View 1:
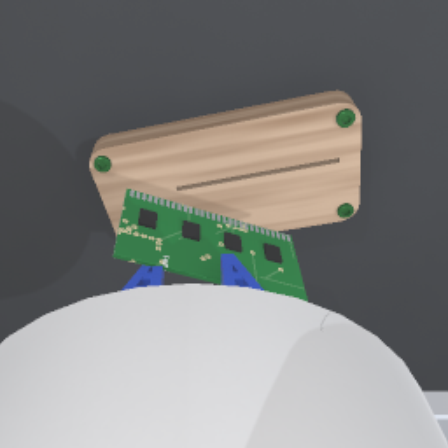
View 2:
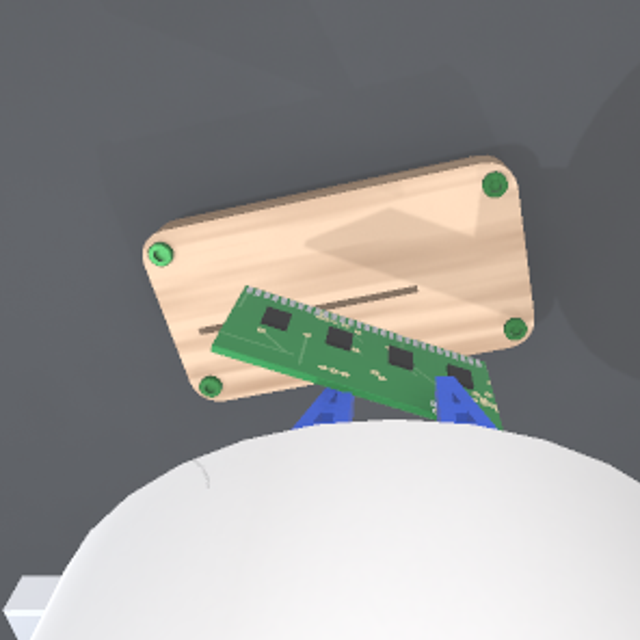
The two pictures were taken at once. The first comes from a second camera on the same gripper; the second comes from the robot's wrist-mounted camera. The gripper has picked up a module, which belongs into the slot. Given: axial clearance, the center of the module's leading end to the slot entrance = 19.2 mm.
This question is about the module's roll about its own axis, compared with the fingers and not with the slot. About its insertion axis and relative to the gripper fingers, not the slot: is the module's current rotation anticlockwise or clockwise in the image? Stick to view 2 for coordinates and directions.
clockwise
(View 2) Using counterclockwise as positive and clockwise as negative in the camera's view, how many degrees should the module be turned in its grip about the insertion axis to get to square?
+19°
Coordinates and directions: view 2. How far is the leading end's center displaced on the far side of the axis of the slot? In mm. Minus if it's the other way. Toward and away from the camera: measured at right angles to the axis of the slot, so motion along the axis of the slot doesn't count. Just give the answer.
-7.3
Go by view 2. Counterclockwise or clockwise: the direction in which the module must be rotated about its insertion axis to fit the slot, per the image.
counterclockwise
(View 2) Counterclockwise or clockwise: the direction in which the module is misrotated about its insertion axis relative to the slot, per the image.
clockwise
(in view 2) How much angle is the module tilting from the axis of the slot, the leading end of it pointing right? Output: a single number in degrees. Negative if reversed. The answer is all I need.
0
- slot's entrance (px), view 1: (256, 174)
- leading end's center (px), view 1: (211, 214)
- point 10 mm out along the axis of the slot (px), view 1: (259, 190)
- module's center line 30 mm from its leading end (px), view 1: (214, 275)
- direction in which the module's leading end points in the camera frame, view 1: [0.00, -0.64, 0.77]
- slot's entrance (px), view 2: (306, 310)
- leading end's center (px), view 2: (367, 327)
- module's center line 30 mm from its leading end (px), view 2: (362, 388)
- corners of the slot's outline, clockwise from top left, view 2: (200, 328), (414, 285), (416, 292), (202, 334)
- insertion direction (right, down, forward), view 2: [0.00, -0.45, 0.90]
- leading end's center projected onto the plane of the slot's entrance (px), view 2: (370, 297)
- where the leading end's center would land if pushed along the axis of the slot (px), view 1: (209, 183)
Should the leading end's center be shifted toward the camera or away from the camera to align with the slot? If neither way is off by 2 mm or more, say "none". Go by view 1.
none
